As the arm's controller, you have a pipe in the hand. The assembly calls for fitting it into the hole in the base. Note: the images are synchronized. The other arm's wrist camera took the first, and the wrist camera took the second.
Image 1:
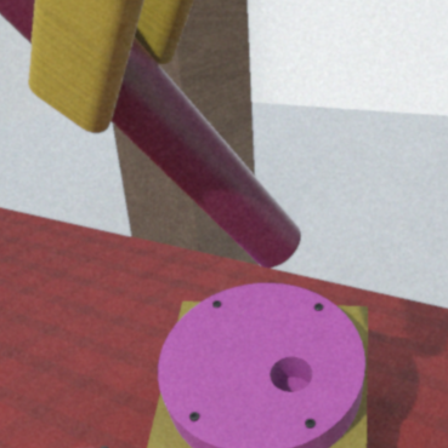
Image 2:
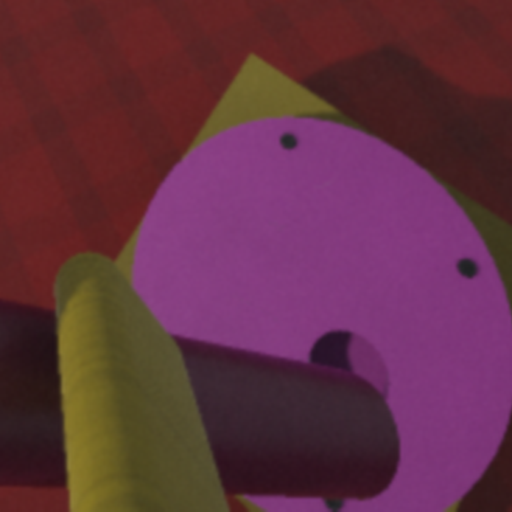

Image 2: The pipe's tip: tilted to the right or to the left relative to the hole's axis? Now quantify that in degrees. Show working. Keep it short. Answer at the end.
Tip at x=347, y=432
50 mm back along its center line: x=200, y=413
If it were straight, that would be at x=351, y=499
The difference has a component of 146.6 px to the left
At about 6.54 px/mm, that's 146.6 / 6.54 = 22.4 mm
Its rear end leans asin(22.4 / 50) = 27° that way, so its tip points to the right
Final answer: 27 degrees right
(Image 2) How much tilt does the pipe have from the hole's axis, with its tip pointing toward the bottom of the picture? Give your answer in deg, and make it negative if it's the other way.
10
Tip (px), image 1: x=277, y=244
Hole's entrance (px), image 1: x=291, y=374
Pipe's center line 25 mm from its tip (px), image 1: x=241, y=206
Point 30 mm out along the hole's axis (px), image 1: x=288, y=339
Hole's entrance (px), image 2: x=347, y=374
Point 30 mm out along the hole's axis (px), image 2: x=349, y=390
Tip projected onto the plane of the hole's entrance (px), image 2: x=342, y=369
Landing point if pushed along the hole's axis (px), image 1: x=288, y=374
